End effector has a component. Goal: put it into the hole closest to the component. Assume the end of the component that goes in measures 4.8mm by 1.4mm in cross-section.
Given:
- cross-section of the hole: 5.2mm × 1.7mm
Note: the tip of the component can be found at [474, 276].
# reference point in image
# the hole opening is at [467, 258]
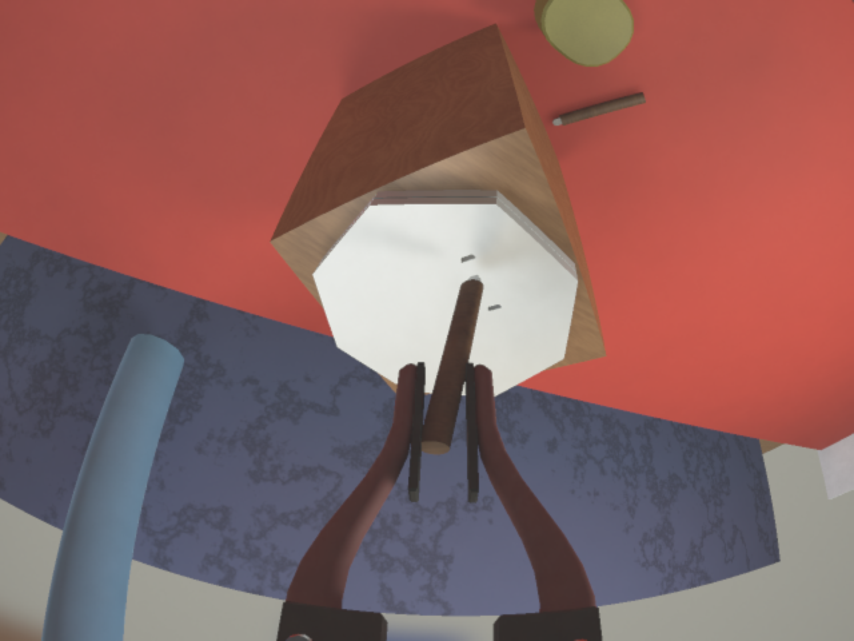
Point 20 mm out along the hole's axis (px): [461, 299]
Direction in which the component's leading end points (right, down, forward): [0.21, -0.68, 0.70]
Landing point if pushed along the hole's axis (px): [475, 264]
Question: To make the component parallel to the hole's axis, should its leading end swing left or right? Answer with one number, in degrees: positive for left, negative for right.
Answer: 3.5
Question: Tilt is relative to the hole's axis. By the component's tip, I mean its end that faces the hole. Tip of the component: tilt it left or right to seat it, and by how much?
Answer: Left by 3.5°
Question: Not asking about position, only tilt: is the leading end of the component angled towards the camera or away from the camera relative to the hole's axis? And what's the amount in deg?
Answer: 0.5 deg towards
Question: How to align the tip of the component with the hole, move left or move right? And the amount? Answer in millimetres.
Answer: 2.9 mm left
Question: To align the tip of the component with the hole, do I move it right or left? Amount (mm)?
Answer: 2.9 mm left
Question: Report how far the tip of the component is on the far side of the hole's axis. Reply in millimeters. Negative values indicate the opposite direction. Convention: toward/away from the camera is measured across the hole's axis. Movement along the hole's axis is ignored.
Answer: 1.8
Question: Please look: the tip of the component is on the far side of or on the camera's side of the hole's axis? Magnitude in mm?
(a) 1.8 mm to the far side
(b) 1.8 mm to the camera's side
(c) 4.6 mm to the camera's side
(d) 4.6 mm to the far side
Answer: a
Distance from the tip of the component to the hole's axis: 3.4 mm
